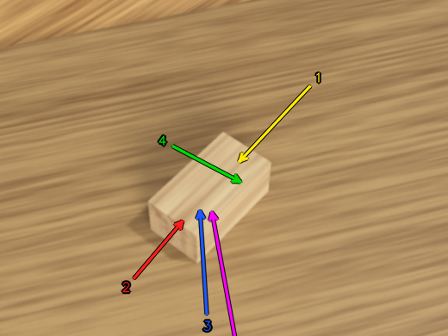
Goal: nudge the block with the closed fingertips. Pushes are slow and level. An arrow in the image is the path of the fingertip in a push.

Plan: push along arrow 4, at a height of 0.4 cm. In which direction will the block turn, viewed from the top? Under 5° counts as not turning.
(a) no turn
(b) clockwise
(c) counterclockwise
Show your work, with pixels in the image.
The push goes from [173, 146] to [240, 181].
In the image, it goes mostly right.
The center of mass is at [210, 196]. Projected to the push's height, it's at [210, 203].
The push's line passes above the center of mass.
Pushing right, above the center of mass, turns it clockwise.
Answer: b
